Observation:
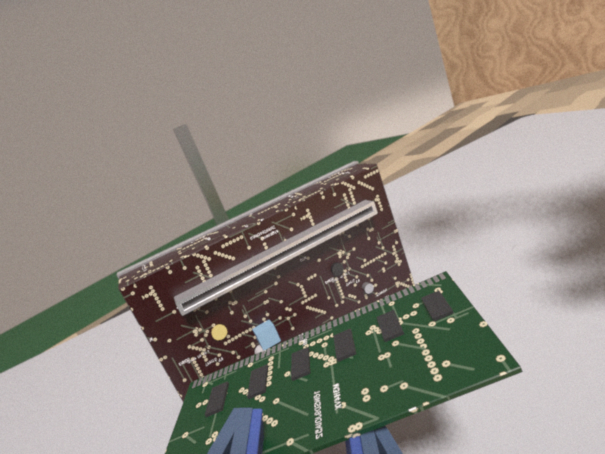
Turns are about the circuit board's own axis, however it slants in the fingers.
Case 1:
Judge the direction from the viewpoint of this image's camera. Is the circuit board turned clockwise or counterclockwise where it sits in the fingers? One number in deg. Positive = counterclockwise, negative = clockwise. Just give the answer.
26
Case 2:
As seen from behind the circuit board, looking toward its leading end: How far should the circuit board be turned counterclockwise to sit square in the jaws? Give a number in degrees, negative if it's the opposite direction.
-26
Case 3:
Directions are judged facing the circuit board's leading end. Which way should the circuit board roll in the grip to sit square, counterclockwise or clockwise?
Counterclockwise
